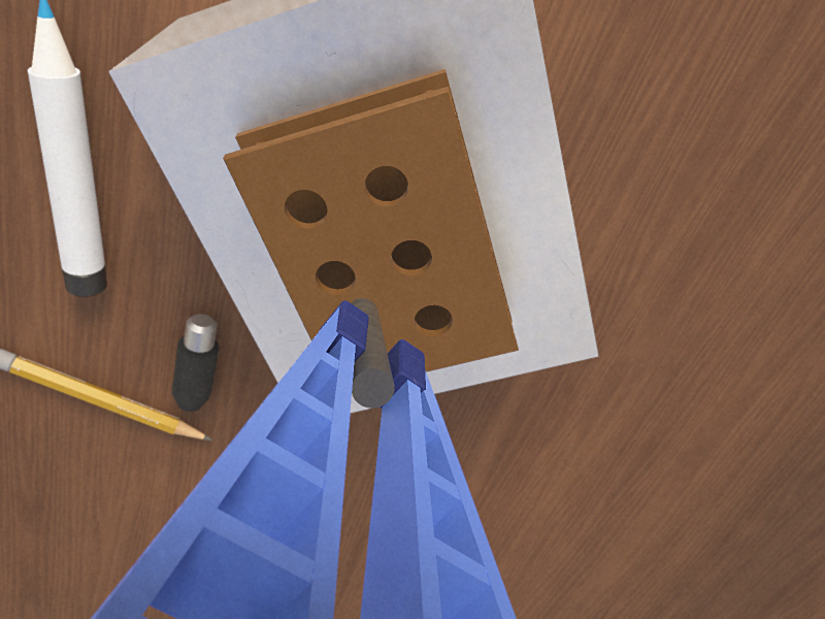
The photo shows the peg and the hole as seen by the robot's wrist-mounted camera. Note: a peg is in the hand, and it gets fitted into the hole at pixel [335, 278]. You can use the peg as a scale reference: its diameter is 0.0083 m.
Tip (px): [362, 313]
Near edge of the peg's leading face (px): [363, 298]
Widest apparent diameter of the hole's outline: 40 px
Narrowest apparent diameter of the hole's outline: 34 px
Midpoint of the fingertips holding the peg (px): [372, 342]
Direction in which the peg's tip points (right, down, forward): [-0.11, -0.31, 0.95]
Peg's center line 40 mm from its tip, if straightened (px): [351, 424]
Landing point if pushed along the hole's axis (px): [365, 282]

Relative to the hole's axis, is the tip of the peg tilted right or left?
Left

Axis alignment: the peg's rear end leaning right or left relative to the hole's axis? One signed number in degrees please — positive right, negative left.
4

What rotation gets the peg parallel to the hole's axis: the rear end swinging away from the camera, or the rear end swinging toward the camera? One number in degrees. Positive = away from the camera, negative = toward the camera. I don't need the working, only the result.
17

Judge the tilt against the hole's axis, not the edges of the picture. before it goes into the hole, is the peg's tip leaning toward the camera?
no
